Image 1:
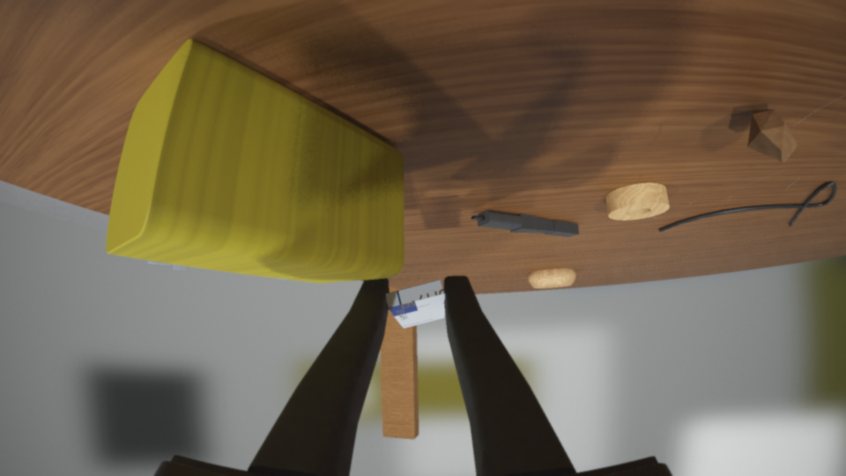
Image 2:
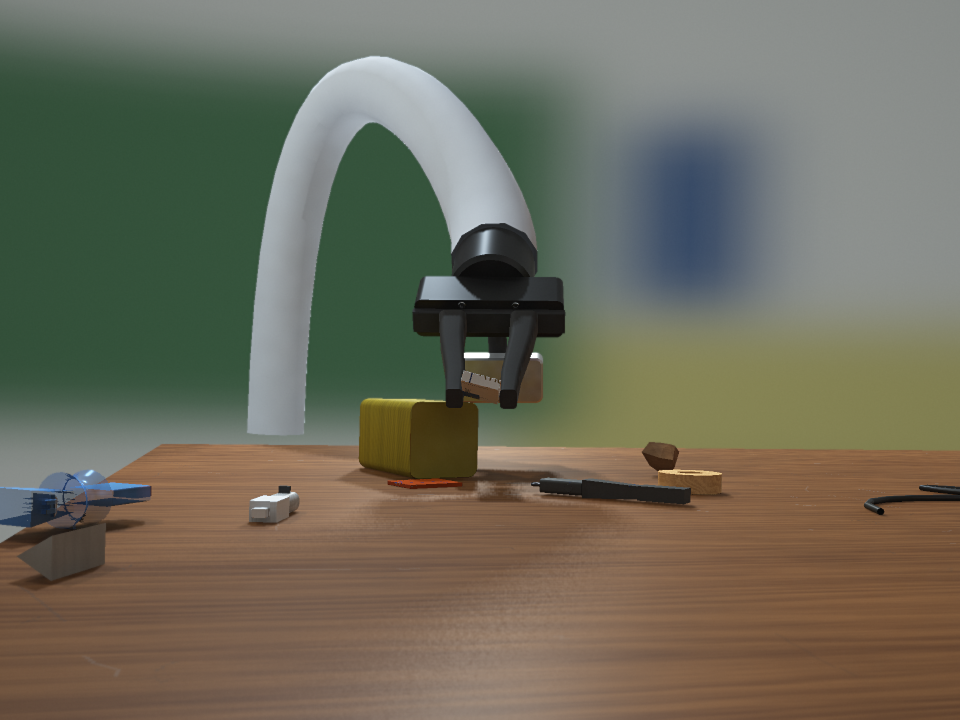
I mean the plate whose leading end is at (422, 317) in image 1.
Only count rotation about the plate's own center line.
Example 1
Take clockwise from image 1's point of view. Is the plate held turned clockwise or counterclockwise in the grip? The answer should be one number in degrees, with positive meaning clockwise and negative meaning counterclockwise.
-14

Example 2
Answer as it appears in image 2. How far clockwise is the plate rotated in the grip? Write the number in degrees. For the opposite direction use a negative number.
14

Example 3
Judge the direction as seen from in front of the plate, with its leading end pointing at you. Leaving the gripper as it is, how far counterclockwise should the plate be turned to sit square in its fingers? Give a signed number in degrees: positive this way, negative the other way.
14

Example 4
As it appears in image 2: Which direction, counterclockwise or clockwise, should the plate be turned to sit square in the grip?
counterclockwise
